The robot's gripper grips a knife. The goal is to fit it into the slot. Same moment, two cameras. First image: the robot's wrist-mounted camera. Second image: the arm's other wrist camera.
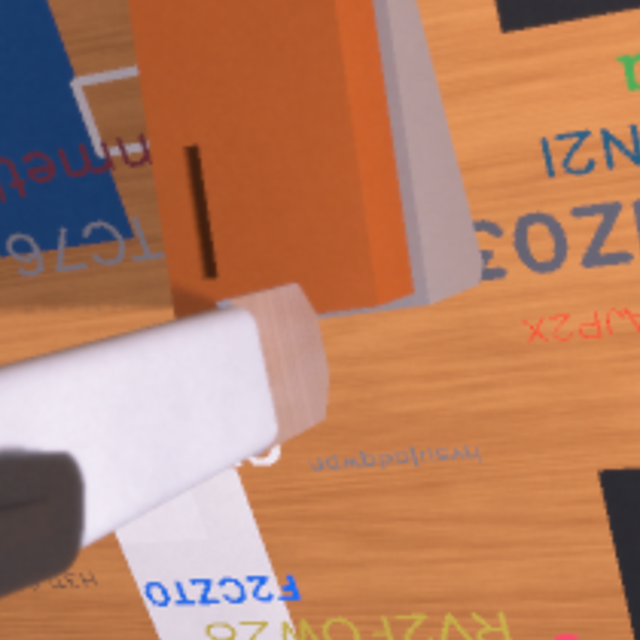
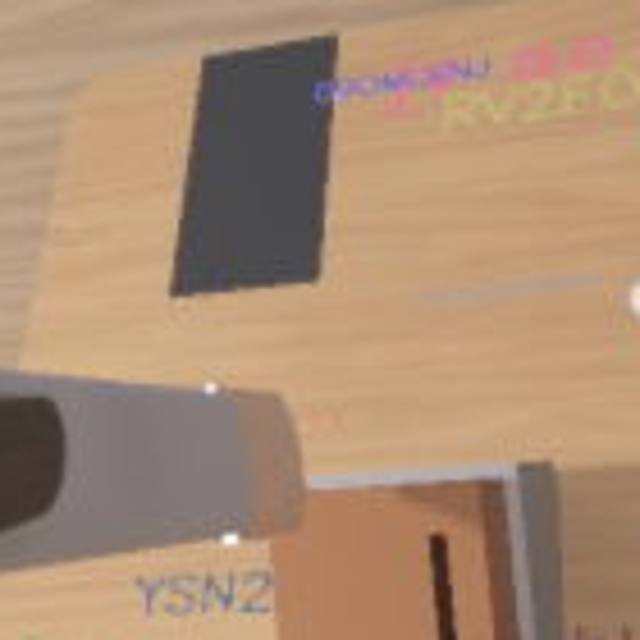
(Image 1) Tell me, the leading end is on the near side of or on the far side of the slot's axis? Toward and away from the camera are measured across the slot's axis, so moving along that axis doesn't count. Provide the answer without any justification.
near side
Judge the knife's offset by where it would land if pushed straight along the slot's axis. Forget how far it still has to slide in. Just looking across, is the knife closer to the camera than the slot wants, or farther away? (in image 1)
closer
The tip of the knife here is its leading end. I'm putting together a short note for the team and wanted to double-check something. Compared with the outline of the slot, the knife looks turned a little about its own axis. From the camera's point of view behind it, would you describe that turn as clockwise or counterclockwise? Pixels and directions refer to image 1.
Counterclockwise
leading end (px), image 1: [320, 346]
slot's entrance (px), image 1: [199, 212]
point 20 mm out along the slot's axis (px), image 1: [152, 217]
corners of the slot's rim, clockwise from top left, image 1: [182, 147], [198, 144], [217, 277], [201, 280]
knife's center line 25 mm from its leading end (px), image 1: [269, 366]
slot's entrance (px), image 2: [444, 605]
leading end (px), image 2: [299, 461]
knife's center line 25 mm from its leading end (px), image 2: [249, 463]
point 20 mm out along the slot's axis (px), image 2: [416, 618]
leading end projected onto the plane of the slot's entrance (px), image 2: [311, 461]
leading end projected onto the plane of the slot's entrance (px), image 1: [332, 341]
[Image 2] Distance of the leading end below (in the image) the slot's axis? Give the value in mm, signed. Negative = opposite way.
-21.1
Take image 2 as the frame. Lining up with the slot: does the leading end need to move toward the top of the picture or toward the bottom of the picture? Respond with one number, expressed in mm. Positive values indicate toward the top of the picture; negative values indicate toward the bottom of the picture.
-21.1
